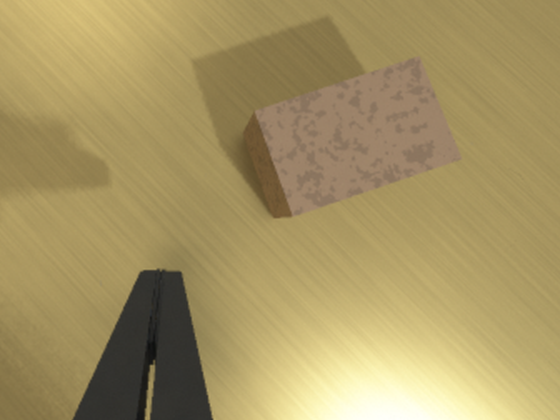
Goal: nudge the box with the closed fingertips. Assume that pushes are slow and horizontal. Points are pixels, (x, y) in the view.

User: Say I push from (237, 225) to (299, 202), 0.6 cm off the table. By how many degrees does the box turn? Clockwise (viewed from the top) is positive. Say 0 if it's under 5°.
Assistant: -13
